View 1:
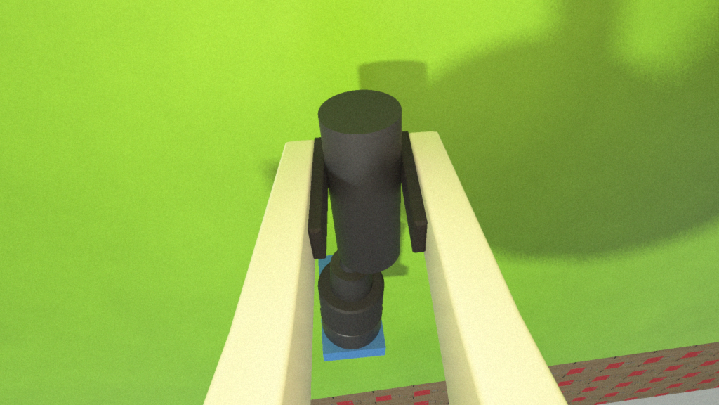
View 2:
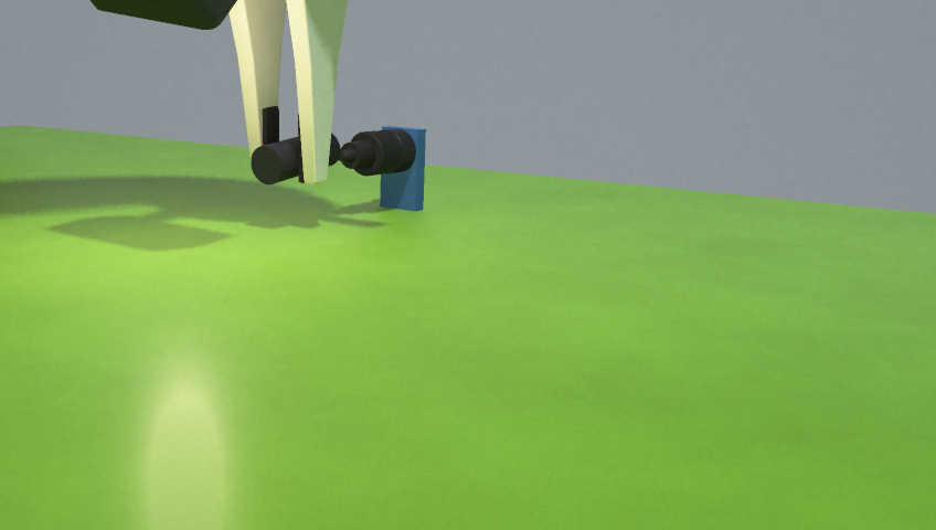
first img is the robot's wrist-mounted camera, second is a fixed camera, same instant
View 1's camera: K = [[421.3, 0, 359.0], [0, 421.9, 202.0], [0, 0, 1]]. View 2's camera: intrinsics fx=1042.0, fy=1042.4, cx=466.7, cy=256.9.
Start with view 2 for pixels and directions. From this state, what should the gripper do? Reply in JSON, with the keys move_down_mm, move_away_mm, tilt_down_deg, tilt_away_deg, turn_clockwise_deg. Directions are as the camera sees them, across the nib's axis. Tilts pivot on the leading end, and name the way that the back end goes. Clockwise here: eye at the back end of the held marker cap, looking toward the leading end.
{"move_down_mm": 4.2, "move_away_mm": -3.6, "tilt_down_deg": -7, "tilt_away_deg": 2, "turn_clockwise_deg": 0}
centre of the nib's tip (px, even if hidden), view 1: [350, 248]
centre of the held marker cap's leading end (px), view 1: [368, 249]
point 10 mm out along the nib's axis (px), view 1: [350, 224]
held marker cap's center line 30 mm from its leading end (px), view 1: [362, 150]
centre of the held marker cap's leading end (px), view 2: [325, 148]
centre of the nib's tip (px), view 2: [339, 156]
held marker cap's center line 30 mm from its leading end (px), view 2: [280, 161]
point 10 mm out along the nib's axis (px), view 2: [324, 158]
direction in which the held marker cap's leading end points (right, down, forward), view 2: [0.48, -0.26, 0.84]
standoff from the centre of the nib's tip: 4.2 mm
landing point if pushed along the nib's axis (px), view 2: [332, 147]
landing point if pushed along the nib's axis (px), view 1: [368, 258]
